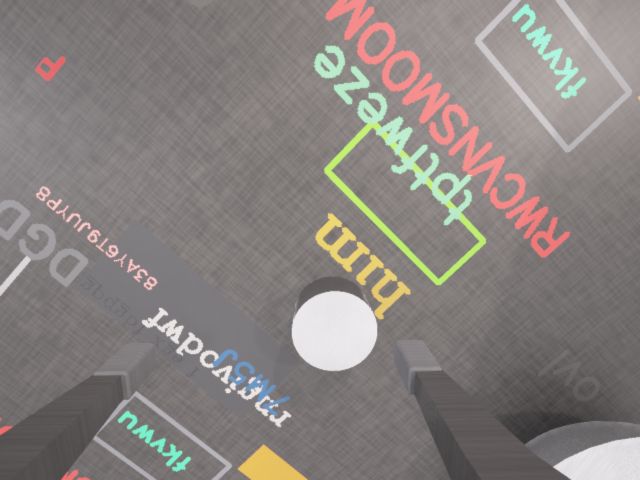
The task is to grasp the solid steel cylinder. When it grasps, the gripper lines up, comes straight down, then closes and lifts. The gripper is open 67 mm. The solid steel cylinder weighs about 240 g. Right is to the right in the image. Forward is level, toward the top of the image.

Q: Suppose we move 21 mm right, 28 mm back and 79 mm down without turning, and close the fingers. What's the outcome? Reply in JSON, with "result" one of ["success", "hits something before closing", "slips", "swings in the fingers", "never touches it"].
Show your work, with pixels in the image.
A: Open fingertips: (269, 322) and (394, 321)
Their height above the table: 6 mm
Way in: clear.
The fingers overlap it by 17 mm from their tips.
Width at the pads: 40 mm
Once gripped, the pads press on it head-on.
Weight: about 240 g
Center of mass: (333, 321), 3 mm horizontally from the middle of where it's gripped
The pads can hold that.
Answer: {"result": "success"}

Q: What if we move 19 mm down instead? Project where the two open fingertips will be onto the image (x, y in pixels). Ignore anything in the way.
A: (181, 325) and (380, 323)

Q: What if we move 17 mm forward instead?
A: (150, 298) and (396, 296)

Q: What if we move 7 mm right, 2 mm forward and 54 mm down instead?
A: (229, 284) and (381, 283)
